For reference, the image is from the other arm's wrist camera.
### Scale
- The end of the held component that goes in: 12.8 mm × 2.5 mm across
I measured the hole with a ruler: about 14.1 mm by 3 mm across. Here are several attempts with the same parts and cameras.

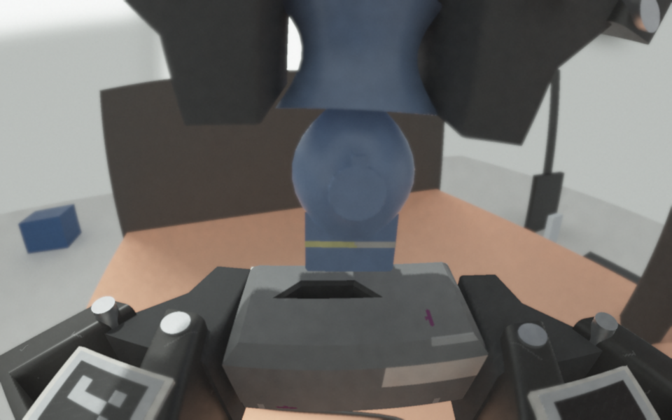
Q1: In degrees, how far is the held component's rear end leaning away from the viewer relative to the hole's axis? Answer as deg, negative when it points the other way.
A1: 10
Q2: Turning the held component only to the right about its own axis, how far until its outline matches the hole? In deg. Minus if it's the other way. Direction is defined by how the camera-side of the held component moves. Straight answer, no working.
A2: -1
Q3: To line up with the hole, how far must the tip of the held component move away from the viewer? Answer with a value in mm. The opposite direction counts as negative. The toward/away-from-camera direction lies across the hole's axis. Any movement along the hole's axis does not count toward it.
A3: -0.2
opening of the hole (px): (327, 289)
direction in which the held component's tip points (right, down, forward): [-0.04, 0.95, 0.31]
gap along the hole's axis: 4.3 mm

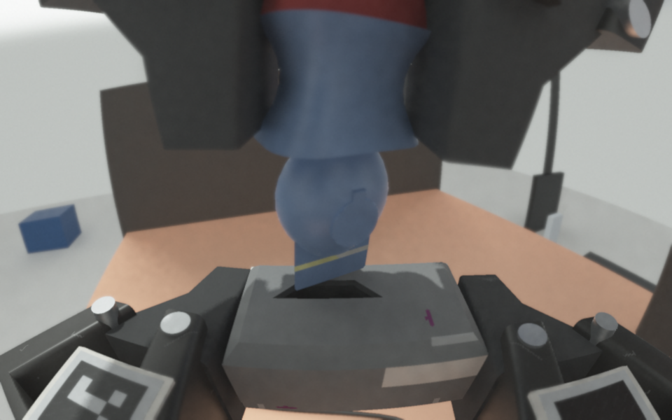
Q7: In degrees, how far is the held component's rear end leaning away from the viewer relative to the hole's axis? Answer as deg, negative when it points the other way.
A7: -2
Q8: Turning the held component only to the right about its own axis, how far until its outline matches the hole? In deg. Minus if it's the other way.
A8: -30
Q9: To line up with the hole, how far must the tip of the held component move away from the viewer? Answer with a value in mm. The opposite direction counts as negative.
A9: -2.4
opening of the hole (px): (327, 289)
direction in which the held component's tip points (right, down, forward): [-0.08, 0.87, 0.48]
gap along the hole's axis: 1.1 mm

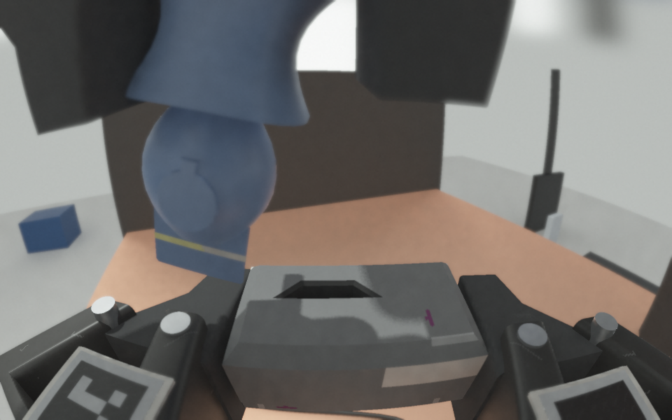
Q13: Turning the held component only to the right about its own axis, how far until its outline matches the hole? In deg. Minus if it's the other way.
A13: 0
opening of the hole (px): (327, 289)
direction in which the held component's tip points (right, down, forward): [-0.27, 0.87, 0.41]
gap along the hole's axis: 7.8 mm

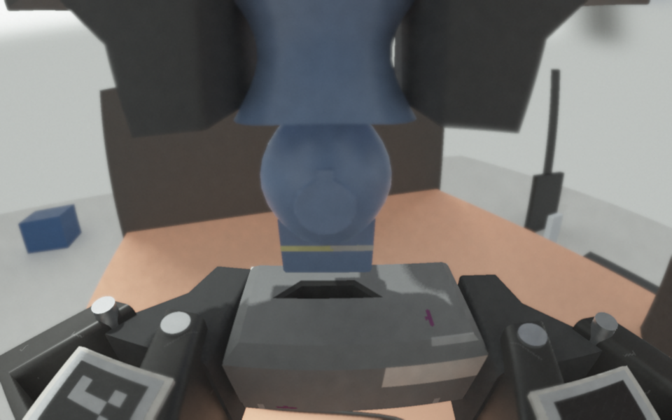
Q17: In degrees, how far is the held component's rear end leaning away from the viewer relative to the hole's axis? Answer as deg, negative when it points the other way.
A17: 0
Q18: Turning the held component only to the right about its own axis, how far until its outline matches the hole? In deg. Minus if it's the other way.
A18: 0
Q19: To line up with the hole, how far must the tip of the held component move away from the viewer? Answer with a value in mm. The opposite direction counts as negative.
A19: 0.0
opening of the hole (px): (327, 289)
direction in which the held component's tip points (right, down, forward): [-0.01, 0.88, 0.47]
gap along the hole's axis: 4.4 mm

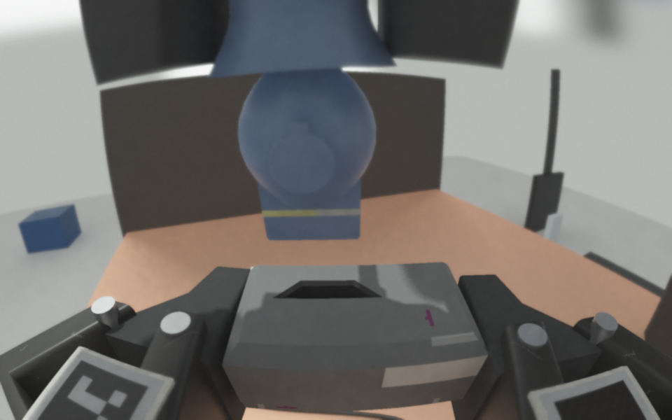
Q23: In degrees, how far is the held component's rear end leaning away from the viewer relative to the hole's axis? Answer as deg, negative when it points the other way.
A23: -2
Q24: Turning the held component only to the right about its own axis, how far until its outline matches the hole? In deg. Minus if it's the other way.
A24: 1
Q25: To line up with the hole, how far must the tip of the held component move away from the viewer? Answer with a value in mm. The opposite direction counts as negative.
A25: -0.5
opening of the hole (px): (327, 289)
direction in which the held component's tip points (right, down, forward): [0.02, 0.87, 0.50]
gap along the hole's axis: 9.9 mm

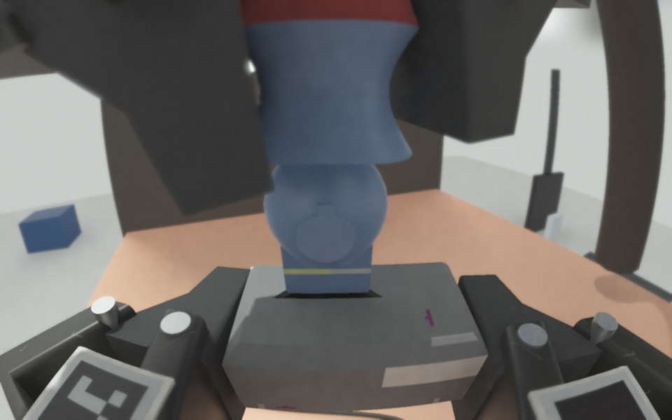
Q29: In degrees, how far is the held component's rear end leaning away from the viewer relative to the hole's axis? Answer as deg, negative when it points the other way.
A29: 0
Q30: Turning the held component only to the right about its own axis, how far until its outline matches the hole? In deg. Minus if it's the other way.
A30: 0
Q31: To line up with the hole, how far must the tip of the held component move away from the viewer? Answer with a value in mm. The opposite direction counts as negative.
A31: -0.1
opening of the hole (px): (327, 289)
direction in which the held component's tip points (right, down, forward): [0.00, 0.89, 0.46]
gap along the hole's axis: 0.2 mm

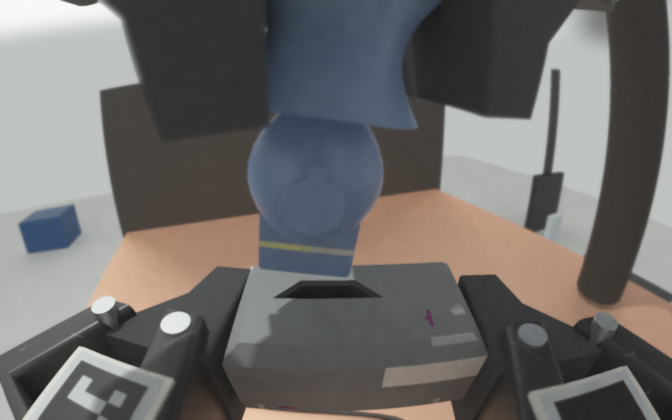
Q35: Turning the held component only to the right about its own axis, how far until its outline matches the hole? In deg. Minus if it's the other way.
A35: -1
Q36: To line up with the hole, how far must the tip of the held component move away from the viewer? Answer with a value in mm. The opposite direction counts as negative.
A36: 1.1
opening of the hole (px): (327, 289)
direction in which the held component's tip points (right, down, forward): [-0.15, 0.88, 0.45]
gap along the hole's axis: 5.3 mm
